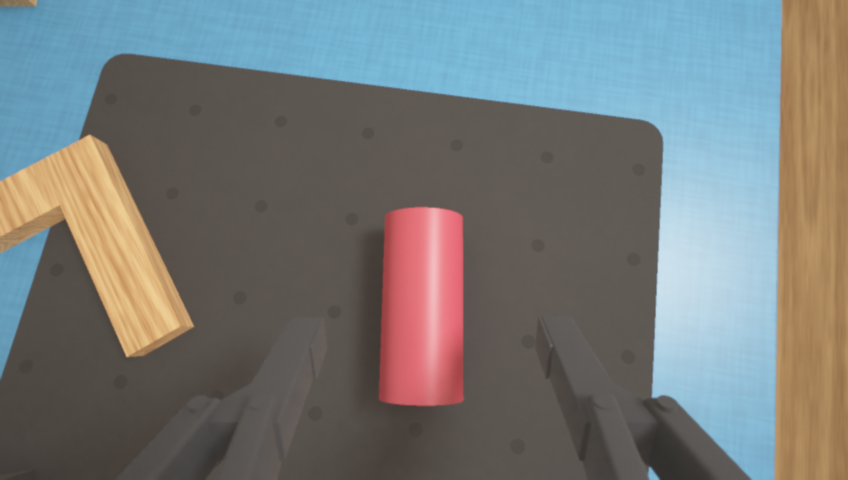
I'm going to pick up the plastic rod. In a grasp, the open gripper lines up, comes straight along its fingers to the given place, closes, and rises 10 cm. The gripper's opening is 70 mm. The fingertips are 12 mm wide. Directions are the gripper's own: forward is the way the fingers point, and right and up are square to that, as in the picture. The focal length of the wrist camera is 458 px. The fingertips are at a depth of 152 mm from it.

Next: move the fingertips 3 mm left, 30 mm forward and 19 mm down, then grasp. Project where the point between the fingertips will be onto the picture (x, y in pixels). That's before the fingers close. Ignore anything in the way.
[422, 328]

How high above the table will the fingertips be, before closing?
33 mm

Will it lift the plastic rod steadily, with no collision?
No

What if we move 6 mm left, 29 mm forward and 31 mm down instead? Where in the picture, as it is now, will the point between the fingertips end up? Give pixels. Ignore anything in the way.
[416, 355]

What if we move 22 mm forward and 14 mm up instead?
[430, 266]

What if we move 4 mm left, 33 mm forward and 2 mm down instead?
[421, 289]
